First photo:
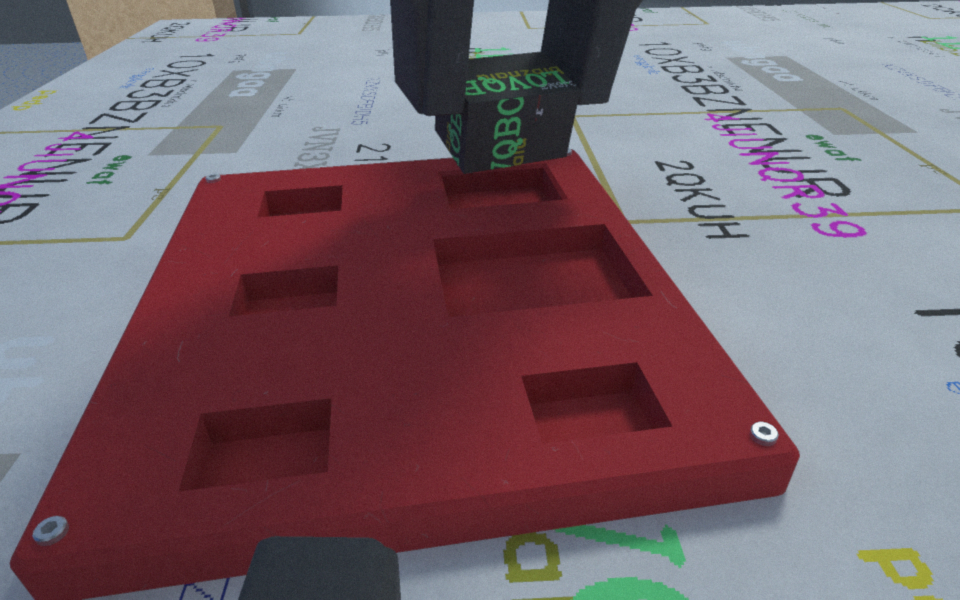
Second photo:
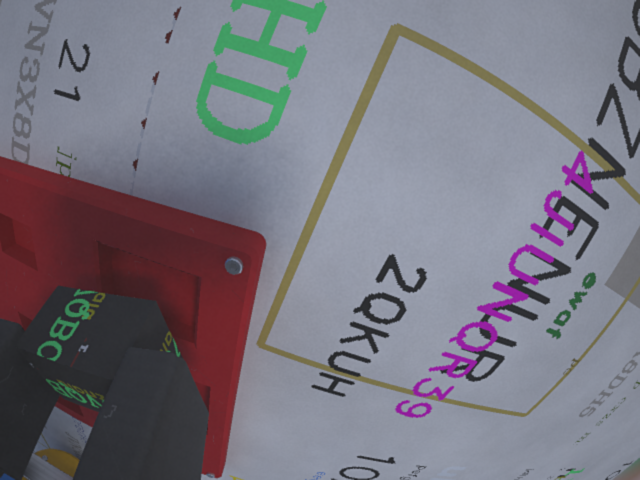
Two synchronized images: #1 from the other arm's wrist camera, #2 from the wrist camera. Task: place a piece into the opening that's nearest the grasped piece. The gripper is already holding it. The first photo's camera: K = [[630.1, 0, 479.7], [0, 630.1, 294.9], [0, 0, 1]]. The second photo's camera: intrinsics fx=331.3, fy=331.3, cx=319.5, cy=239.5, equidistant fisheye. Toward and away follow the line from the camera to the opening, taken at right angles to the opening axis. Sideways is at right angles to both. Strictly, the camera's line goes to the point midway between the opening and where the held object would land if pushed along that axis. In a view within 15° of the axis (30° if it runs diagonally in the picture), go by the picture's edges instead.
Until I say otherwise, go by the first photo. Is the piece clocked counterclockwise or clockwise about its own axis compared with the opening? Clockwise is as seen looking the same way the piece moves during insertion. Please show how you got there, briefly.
Across its leading end, its midline runs from [448, 151] to [548, 136]
Matched to the opening, that would run from [445, 144] to [552, 143]
So it's rolled about 14° counterclockwise
=> counterclockwise
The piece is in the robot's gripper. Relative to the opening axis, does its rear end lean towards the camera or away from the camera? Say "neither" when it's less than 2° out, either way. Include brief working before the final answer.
Leading end at [499, 143]
20 mm back along its center line: [507, 79]
If it were straight, that would be at [500, 74]
The difference has a component of 3.6 px towards the camera
At about 1.03 px/mm, that's 3.6 / 1.03 = 3.5 mm
Its rear end leans asin(3.5 / 20) = 10° that way, so its leading end points away from the camera
=> towards
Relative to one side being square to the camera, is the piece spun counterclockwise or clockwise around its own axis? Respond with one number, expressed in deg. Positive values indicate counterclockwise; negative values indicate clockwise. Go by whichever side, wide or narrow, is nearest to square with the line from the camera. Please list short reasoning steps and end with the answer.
Across its leading end, its midline runs from [448, 151] to [548, 136]
Square to the camera, that would run from [445, 137] to [554, 150]
So it's rolled about 27° counterclockwise
=> 27
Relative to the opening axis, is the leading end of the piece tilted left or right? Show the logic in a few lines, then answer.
Leading end at [499, 143]
20 mm back along its center line: [507, 79]
If it were straight, that would be at [500, 74]
The difference has a component of 7.3 px right
At about 3.62 px/mm, that's 7.3 / 3.62 = 2.0 mm
Its rear end leans asin(2.0 / 20) = 6° that way, so its leading end points left
=> left
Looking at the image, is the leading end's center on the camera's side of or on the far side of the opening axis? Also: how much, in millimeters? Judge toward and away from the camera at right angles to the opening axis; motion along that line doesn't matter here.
0.3 mm to the camera's side
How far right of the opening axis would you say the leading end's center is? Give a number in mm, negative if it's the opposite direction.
-0.1
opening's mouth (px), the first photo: [499, 184]
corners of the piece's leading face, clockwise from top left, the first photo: [434, 130], [531, 116], [566, 157], [463, 174]
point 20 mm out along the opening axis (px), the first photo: [500, 121]
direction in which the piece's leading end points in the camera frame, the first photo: [-0.08, 0.70, 0.70]
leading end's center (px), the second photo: [119, 324]
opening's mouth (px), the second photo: [143, 296]
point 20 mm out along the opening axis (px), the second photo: [106, 340]
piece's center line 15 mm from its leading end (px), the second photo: [94, 370]
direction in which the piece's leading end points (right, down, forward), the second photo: [0.06, -0.59, 0.81]
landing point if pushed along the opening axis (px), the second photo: [142, 297]
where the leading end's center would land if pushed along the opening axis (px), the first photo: [499, 185]
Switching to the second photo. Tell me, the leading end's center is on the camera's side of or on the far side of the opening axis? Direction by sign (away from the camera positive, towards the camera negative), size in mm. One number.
0.3
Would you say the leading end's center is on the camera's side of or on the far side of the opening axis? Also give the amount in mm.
0.3 mm to the far side
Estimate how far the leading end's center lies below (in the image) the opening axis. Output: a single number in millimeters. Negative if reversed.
0.0
